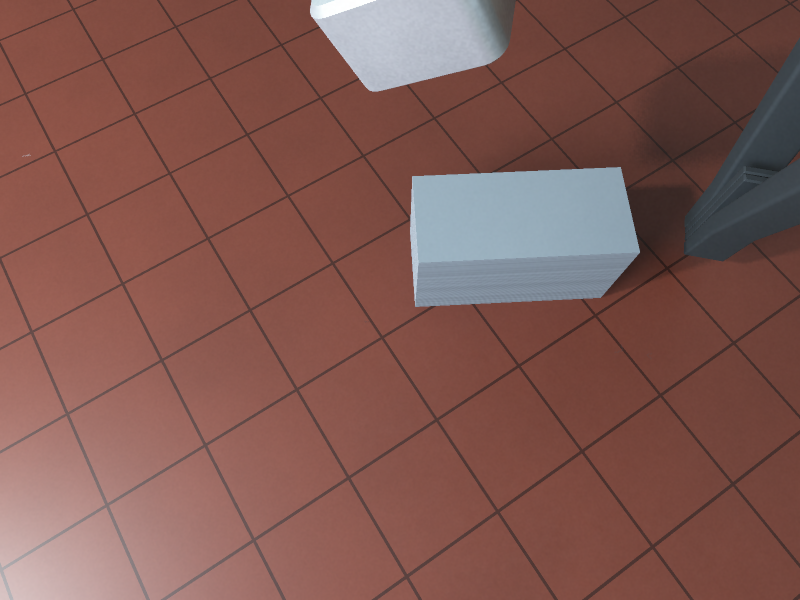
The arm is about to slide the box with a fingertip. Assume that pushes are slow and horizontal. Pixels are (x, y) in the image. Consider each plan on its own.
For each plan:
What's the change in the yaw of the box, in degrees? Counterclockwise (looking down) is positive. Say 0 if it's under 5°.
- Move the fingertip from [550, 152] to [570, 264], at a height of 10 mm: -47
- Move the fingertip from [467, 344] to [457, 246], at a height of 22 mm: -31
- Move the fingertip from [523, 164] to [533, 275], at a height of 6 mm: -45
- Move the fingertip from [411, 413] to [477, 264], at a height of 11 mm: -27
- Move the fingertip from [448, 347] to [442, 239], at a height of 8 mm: -48
